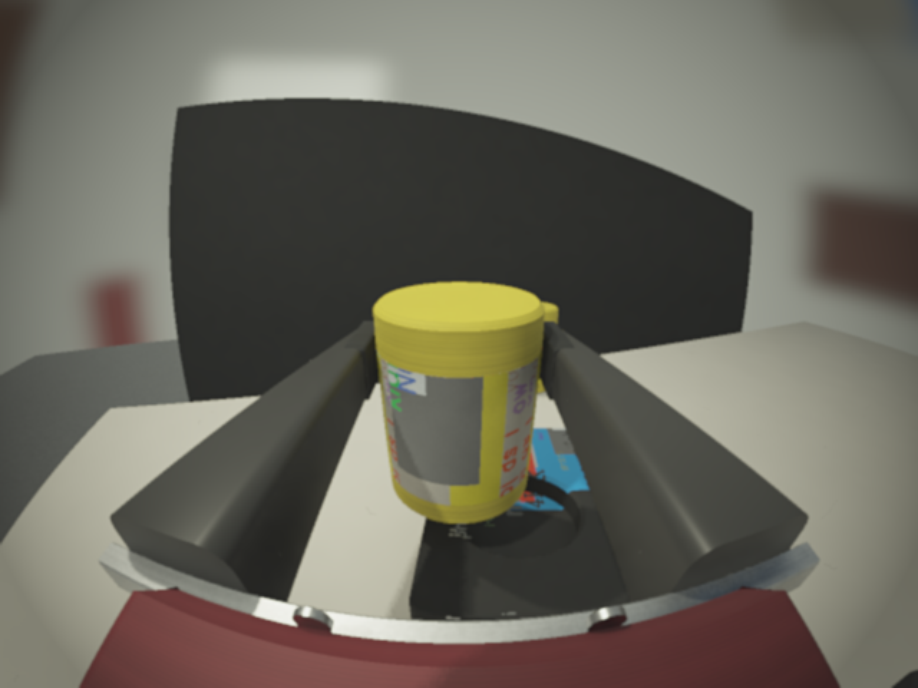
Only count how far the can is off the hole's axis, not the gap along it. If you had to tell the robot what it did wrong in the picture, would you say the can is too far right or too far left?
I'd say it's too far left.
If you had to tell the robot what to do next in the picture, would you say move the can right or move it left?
I'd say move it right.
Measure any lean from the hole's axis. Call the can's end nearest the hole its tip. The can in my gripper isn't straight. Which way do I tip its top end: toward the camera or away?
Away from the camera.
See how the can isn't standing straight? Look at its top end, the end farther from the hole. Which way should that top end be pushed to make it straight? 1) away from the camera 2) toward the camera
1
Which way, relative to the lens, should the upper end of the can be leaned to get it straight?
Away from the lens
